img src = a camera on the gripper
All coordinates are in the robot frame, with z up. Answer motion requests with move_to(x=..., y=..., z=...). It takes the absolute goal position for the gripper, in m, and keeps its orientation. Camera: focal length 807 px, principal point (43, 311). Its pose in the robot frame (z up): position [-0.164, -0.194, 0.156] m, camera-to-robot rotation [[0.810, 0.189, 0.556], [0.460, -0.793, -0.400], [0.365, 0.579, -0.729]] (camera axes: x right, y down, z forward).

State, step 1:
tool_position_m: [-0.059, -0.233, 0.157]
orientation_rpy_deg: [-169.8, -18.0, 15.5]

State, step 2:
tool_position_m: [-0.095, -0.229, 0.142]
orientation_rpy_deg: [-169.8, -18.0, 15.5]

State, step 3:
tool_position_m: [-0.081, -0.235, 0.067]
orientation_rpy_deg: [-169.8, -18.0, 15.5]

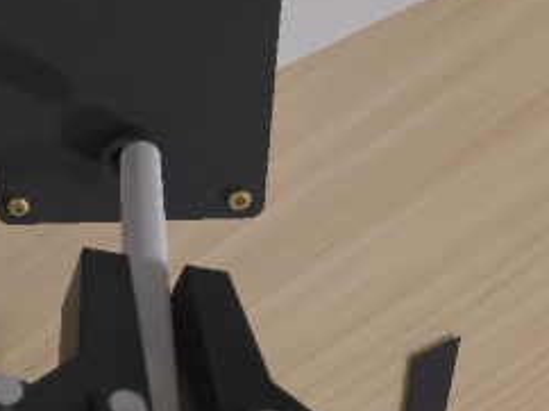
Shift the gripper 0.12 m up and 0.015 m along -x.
move_to(x=-0.096, y=-0.235, z=0.187)
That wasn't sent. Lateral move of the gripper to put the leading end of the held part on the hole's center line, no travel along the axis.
move_to(x=-0.080, y=-0.240, z=0.066)
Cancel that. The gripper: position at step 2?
[-0.095, -0.229, 0.142]
